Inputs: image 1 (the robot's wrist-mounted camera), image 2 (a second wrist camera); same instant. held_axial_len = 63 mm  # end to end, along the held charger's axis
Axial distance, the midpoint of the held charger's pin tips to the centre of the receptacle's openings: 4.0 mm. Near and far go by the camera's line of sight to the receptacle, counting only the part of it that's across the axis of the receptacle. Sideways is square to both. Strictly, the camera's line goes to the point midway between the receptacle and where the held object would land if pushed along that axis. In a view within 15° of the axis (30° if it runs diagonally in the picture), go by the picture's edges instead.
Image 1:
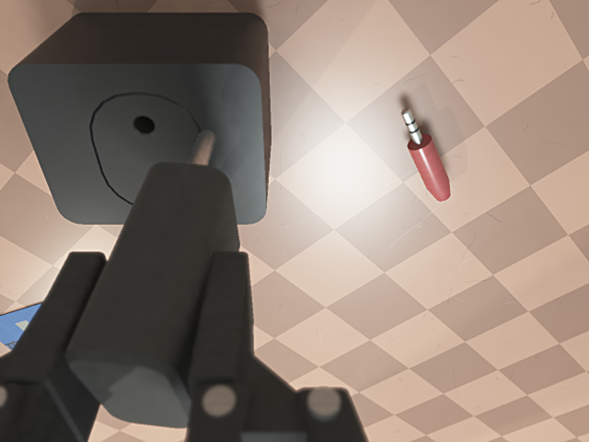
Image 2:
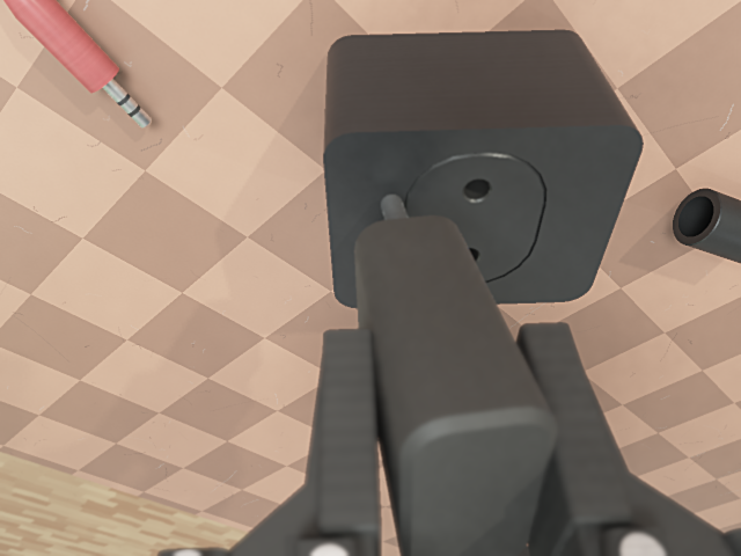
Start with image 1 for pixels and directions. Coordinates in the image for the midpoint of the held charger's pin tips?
[213, 163]

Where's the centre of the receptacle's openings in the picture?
[151, 157]

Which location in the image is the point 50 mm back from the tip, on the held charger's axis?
[157, 333]

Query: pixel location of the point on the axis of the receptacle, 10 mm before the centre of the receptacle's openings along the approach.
[142, 177]

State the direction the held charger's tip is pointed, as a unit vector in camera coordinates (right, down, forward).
[0.11, -0.75, 0.65]

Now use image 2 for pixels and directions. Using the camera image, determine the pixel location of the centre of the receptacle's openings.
[472, 225]

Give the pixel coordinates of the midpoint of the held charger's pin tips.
[391, 242]

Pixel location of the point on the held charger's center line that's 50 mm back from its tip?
[450, 426]

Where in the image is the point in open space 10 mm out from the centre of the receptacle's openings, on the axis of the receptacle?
[479, 258]

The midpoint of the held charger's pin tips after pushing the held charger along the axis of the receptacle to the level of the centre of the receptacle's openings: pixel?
[390, 229]

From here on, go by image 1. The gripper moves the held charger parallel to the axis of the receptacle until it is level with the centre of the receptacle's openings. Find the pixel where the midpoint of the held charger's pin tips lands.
[215, 155]

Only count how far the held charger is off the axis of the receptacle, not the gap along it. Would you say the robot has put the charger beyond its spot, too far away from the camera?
No

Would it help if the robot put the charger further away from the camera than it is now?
Yes

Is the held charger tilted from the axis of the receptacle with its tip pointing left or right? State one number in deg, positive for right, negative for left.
+2

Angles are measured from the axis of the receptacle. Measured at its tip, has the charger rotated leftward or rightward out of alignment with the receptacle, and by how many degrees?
Rightward, 2°

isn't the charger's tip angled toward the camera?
yes

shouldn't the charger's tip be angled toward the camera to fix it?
no

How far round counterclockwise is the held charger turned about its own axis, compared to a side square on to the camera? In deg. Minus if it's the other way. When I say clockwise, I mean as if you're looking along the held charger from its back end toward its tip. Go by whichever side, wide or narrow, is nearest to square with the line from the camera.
+21

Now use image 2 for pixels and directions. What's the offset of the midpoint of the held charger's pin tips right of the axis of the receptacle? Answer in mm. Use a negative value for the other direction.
-17.5

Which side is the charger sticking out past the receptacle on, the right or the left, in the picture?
left
